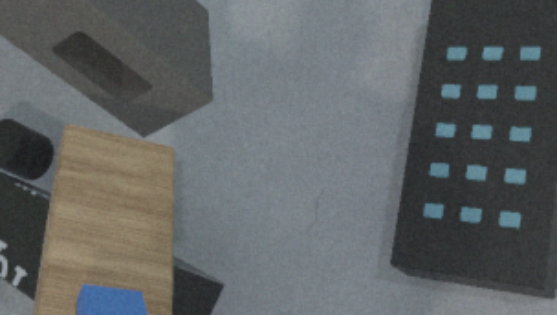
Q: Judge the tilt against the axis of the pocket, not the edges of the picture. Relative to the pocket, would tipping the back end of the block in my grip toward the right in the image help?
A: Yes
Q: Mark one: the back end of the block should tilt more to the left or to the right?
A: right
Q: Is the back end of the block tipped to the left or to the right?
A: left
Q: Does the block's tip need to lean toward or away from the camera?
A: It needs to lean toward the camera.
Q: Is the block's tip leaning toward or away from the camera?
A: It's leaning away from the camera.
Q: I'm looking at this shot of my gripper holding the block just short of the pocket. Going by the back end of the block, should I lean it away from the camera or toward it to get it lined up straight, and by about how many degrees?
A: Away from the camera, 6°
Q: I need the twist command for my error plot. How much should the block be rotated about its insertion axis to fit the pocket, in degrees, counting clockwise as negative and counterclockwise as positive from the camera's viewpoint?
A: -33°
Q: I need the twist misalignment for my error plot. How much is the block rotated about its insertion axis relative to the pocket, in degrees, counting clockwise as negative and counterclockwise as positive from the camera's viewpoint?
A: 33°
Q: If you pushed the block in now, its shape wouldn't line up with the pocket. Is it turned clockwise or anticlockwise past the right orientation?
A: It's turned anticlockwise past it.
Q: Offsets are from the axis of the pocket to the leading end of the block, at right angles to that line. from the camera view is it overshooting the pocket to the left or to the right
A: to the right
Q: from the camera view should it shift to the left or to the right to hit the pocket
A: to the left
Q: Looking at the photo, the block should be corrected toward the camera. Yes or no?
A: Yes
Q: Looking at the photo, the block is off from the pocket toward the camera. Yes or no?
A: No
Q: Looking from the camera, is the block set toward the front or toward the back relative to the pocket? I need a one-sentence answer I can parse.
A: It is set toward the back.
